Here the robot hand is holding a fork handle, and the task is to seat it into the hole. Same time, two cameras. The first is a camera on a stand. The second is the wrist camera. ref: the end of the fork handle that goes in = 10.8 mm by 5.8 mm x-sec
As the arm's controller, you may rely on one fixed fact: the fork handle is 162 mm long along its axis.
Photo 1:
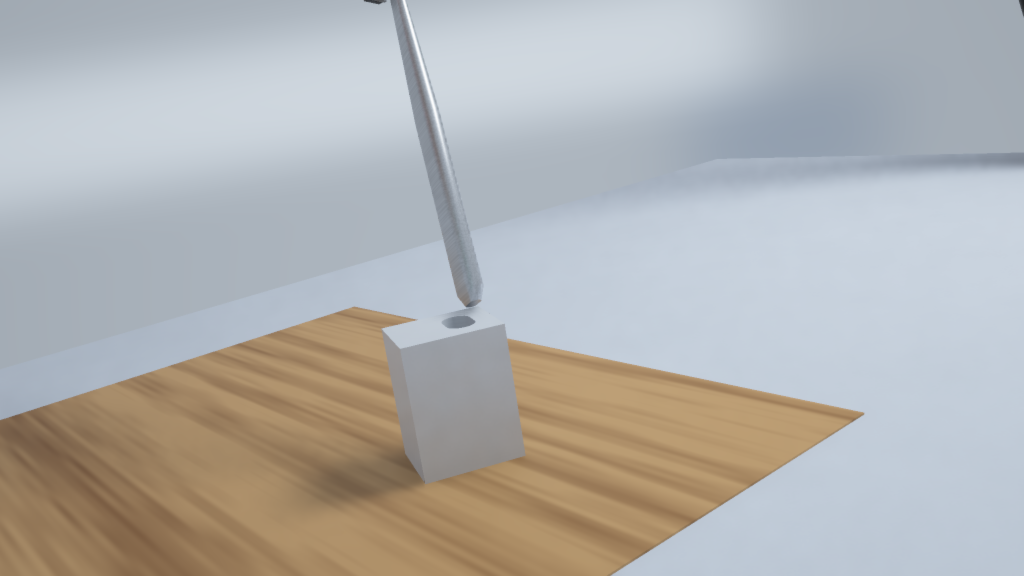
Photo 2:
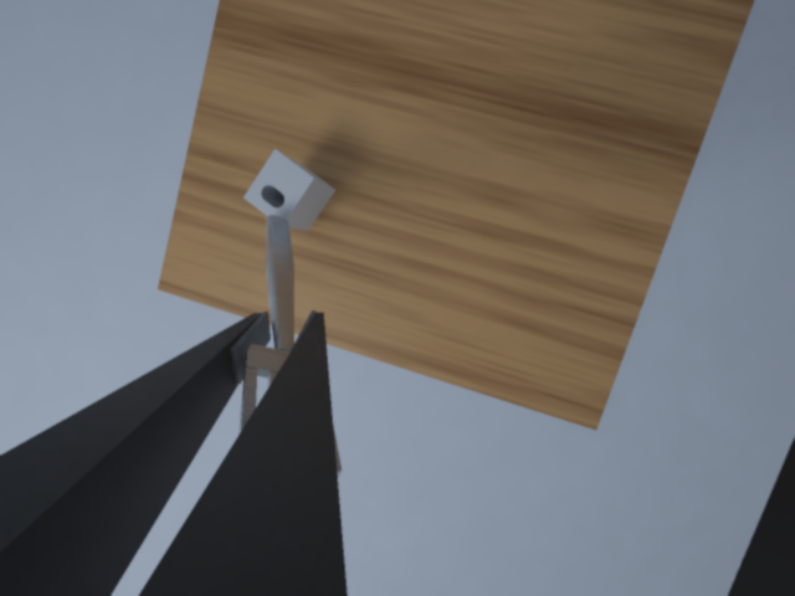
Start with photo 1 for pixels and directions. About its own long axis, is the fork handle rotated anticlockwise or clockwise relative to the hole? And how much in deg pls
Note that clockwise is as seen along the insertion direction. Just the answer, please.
Anticlockwise, 15°

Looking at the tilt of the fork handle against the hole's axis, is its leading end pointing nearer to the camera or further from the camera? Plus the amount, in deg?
Nearer, 30°

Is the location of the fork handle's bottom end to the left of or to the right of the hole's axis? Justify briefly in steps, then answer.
Leading end at (473, 303), hole at (458, 322)
Gap along the axis ≈ 1.8 mm
Pushed straight in, it lands at (474, 309)
Its miss has a component of 18.1 px to the right
Scale that way ≈ 3.49 px/mm
Offset = 18.1 / 3.49 = 5.2 mm
So: Right

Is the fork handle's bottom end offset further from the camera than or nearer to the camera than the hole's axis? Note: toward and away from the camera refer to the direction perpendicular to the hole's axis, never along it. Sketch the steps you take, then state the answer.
Photo 1: leading end at (473, 303), hole at (458, 322)
Photo 2: leading end at (277, 219), hole at (272, 196)
Let g be the gap along the axis, d the offset away from photo 1's camera, and s the offset to the right in photo 1
s ≈ 5.2 mm
In photo 1 it looks 4.5 mm out along the axis: 0.97 g + 0.26 d = 4.5
In photo 2 it looks -5.0 mm out along the axis: 0.41 g - 0.76 d + 0.49 s = -5.0
Solving: g = 1.7 mm, d = 10.9 mm
So: Further

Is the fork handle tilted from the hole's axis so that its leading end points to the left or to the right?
Right

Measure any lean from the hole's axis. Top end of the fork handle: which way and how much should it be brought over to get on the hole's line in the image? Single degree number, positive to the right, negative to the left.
4°

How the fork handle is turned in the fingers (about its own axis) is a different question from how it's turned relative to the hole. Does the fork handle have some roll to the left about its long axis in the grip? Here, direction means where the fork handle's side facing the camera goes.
Yes
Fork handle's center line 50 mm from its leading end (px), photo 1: (435, 151)
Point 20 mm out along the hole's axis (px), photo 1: (446, 253)
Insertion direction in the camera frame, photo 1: [0.15, 0.96, 0.24]
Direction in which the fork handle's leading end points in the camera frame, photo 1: [0.24, 0.93, -0.28]
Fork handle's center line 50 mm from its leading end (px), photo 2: (279, 254)
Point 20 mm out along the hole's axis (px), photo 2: (254, 190)
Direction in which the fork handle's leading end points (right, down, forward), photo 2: [-0.25, -0.43, 0.87]
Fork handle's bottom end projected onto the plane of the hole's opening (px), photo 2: (278, 220)
